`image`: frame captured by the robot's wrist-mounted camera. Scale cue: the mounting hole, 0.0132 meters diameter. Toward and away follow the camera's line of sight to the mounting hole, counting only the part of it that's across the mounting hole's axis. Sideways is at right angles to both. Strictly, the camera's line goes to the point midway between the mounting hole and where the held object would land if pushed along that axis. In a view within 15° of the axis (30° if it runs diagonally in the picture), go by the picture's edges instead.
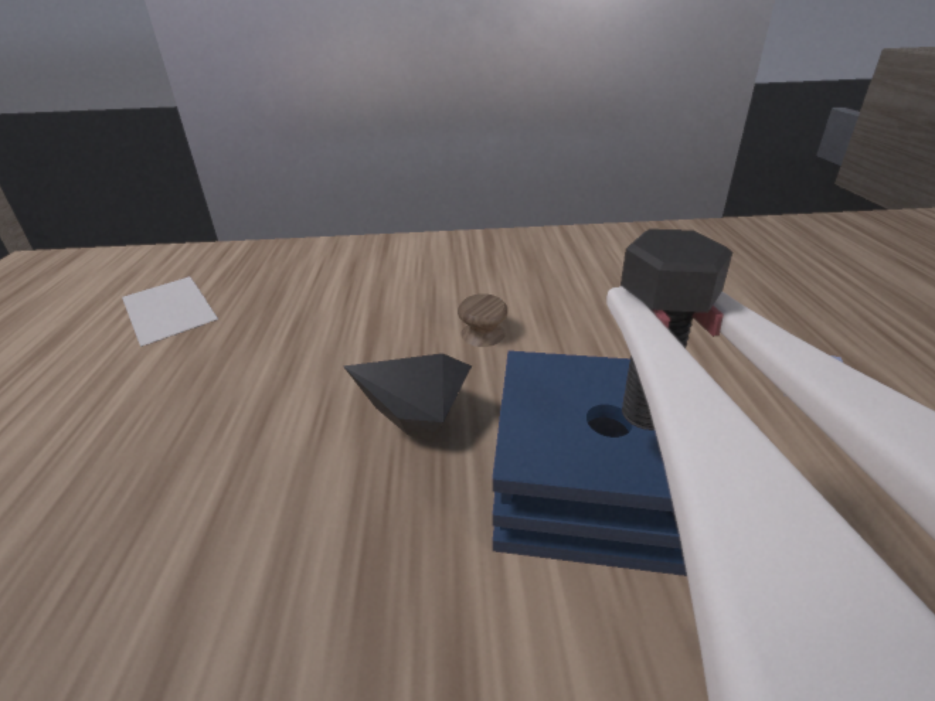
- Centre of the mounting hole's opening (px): [609, 420]
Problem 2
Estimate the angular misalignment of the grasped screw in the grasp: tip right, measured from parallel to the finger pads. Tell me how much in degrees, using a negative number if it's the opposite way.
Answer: 0
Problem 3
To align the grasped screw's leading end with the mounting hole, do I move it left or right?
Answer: Left
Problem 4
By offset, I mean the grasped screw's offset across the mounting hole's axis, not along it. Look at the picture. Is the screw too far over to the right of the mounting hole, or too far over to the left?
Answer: right
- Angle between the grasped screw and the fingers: 85°
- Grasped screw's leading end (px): [644, 414]
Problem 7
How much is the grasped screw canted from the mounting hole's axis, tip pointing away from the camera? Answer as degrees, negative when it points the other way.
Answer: 0
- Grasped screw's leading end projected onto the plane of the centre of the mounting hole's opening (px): [637, 450]
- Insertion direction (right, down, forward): [0.03, 0.86, 0.50]
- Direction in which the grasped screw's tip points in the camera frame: [0.03, 0.86, 0.50]
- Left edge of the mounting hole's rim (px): [586, 414]
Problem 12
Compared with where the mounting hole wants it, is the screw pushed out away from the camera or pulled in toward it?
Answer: Pulled in
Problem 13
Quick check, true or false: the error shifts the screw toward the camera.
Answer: True
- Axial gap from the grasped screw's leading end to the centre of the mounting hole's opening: 14 mm
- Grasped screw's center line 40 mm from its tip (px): [672, 280]
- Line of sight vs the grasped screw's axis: 48°
